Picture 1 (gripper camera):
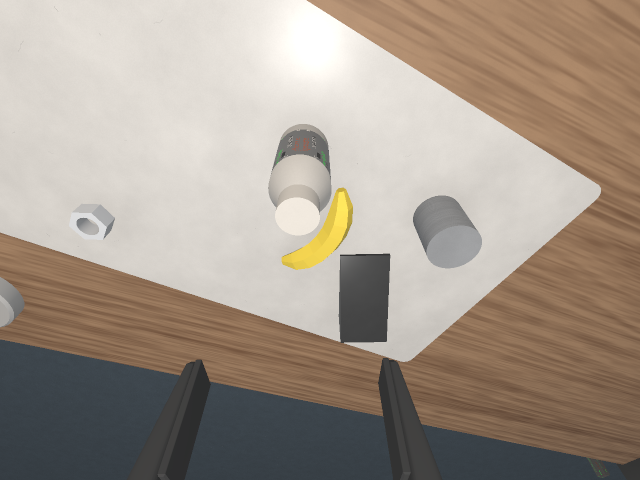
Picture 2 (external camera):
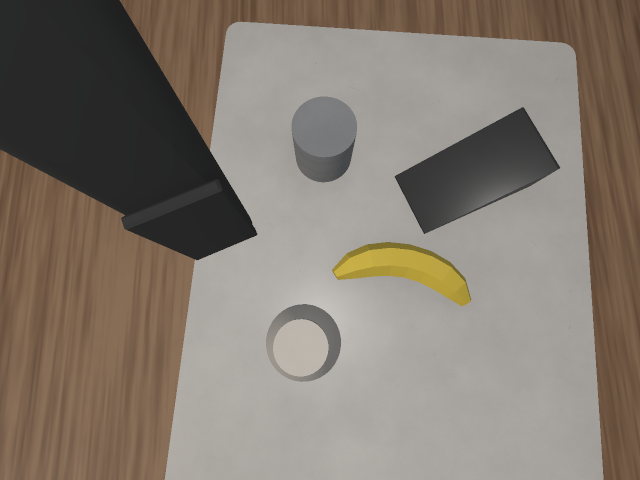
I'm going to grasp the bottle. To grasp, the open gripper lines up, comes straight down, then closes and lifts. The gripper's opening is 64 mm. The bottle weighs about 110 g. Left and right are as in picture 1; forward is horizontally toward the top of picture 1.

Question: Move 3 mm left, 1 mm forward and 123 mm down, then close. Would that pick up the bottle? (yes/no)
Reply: yes

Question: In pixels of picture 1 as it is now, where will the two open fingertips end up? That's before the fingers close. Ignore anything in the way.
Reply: (251, 202) and (347, 201)

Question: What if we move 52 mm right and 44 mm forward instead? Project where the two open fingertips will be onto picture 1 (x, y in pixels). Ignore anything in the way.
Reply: (353, 283) and (574, 282)

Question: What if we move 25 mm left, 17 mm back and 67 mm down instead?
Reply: (200, 279) and (313, 278)
